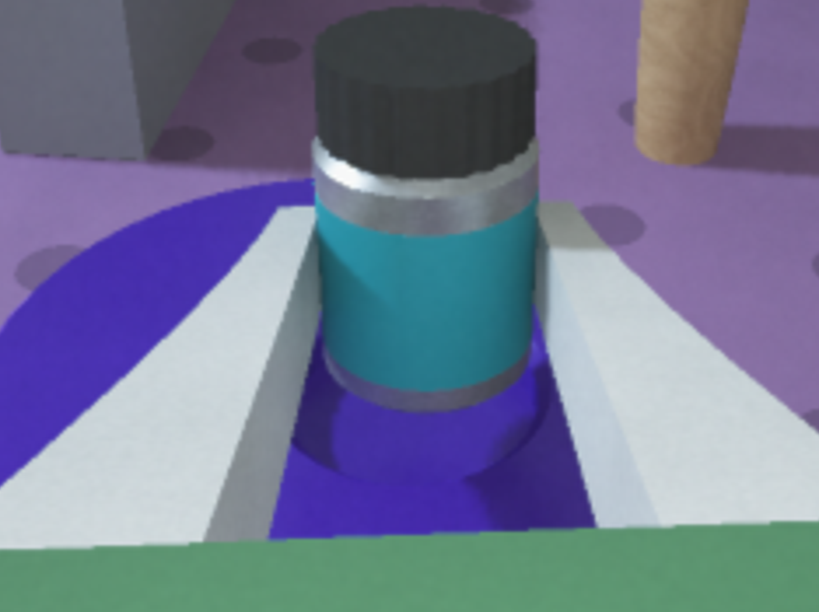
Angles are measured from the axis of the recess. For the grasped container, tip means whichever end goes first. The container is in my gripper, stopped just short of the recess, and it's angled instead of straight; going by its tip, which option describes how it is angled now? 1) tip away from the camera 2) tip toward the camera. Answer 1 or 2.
2

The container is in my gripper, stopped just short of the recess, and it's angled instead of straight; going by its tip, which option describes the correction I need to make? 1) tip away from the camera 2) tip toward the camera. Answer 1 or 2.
1

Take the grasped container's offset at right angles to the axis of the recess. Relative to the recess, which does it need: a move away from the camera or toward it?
away

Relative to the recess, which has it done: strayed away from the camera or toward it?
toward

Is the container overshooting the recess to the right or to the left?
right
